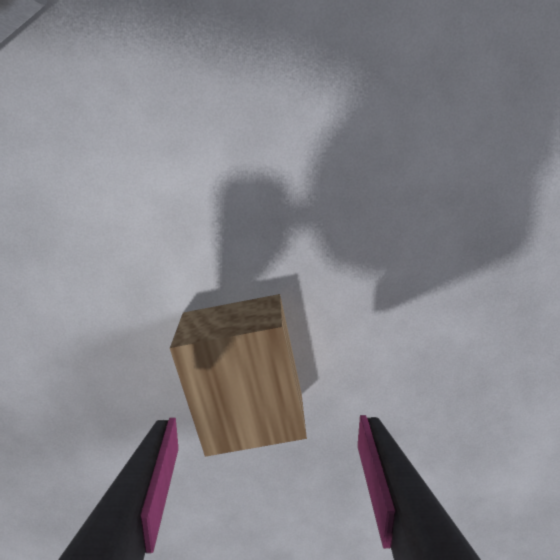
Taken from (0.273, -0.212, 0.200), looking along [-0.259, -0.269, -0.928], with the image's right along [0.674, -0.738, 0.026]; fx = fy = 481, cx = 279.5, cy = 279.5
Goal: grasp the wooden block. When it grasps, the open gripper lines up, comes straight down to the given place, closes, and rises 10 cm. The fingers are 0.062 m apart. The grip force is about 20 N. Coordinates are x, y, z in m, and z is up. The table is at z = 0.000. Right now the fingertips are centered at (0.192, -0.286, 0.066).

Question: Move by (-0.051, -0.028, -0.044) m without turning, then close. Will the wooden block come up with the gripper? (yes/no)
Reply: no
